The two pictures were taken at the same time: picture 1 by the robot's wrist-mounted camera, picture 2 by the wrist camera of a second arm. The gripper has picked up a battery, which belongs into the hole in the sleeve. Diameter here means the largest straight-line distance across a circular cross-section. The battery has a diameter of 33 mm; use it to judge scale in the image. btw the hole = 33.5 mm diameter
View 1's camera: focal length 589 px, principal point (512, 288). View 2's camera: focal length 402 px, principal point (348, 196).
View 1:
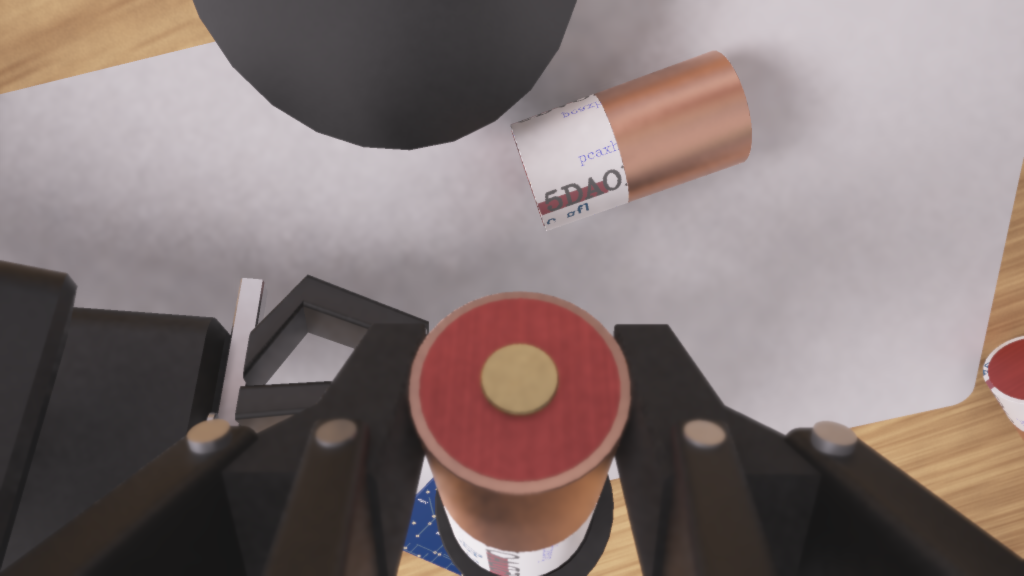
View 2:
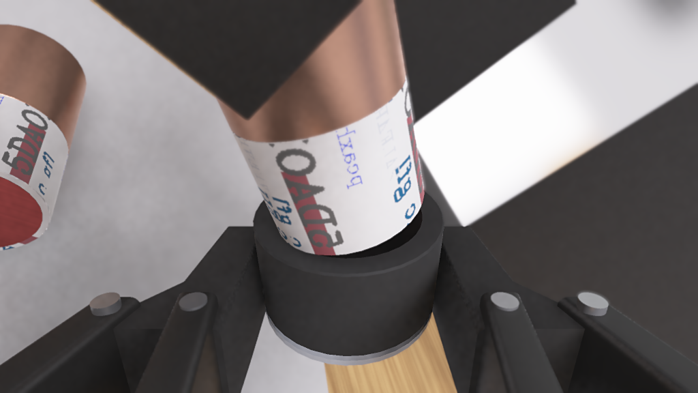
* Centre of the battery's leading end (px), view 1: (519, 500)
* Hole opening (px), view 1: (526, 500)
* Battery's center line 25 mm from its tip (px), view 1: (519, 463)
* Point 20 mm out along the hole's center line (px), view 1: (539, 496)
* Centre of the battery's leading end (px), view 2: (348, 200)
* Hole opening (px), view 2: (348, 211)
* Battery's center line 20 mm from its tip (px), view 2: (323, 120)
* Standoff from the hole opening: 4.2 mm
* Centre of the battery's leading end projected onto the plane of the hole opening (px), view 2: (348, 216)
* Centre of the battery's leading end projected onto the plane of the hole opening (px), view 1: (517, 501)
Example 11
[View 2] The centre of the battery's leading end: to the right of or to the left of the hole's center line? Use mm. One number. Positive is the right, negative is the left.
+0.1
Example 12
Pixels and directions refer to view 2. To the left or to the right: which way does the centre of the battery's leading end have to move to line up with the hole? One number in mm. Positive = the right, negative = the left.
-0.1
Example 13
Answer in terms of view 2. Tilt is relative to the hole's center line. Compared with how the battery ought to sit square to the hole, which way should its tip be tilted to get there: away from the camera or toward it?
Toward it
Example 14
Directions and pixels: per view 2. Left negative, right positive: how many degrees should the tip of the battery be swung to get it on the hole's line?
-13°
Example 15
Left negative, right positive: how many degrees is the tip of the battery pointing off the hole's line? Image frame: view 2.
13°
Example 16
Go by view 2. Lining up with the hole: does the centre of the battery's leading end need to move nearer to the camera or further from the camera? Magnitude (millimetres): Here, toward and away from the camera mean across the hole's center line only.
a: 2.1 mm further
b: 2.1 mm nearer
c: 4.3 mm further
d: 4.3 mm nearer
a
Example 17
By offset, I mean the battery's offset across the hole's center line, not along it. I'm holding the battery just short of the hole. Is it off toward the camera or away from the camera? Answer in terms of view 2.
It's off toward the camera.
